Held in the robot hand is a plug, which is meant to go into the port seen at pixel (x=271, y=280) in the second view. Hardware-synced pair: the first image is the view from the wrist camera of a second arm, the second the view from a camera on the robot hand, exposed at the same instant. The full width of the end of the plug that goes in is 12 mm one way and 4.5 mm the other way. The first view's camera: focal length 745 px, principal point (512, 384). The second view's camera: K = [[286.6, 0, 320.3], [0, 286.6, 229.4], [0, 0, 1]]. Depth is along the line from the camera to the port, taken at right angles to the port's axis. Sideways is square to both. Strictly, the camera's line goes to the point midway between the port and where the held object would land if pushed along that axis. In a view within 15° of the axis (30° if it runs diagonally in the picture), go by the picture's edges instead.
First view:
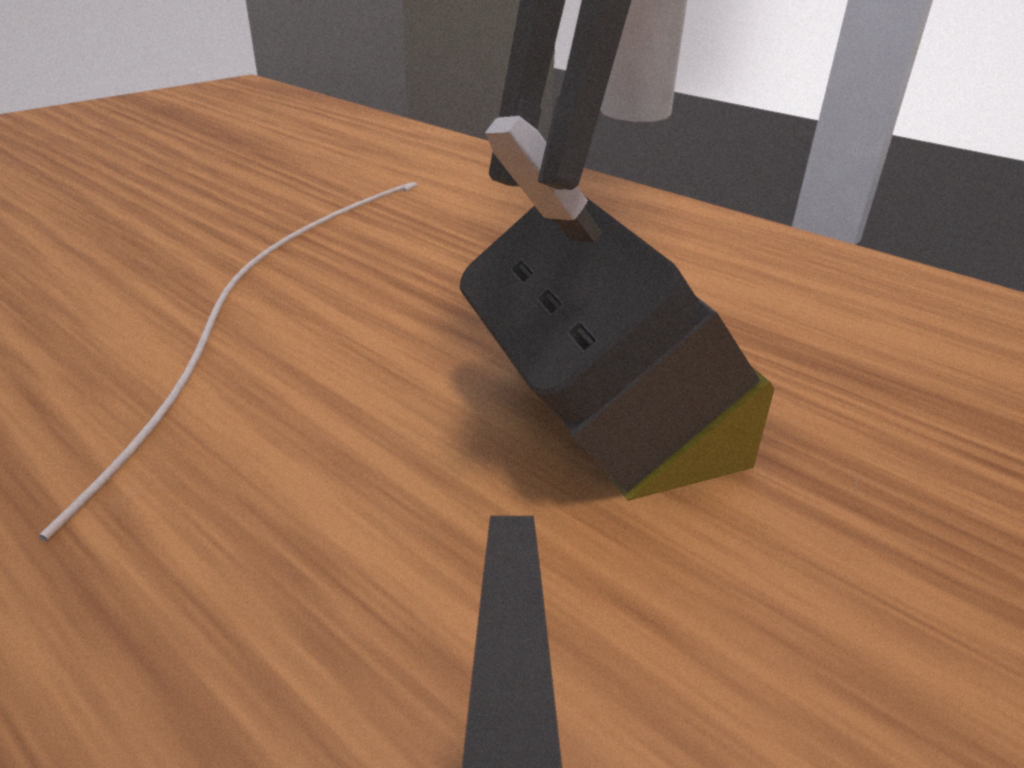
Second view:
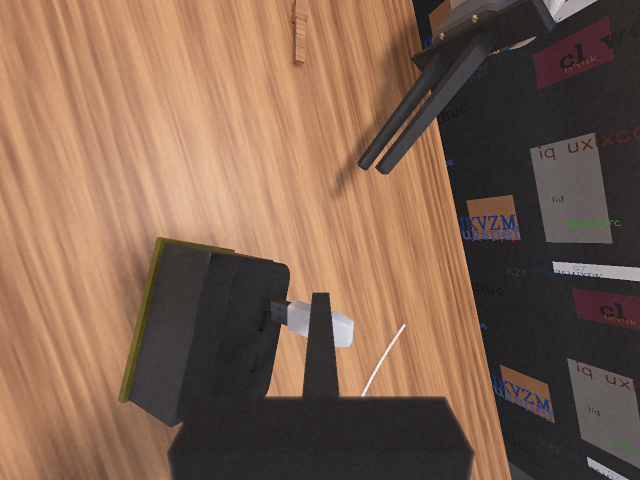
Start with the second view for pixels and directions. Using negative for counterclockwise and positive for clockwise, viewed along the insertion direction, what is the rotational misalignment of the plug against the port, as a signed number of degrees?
-22°
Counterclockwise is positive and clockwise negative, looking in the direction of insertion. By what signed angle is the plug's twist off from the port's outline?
+22°
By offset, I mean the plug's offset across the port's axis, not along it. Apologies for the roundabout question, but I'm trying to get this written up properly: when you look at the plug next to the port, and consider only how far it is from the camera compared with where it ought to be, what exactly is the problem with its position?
It's too close to the camera
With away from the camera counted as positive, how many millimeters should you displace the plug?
19 mm
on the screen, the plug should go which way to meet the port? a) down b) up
b
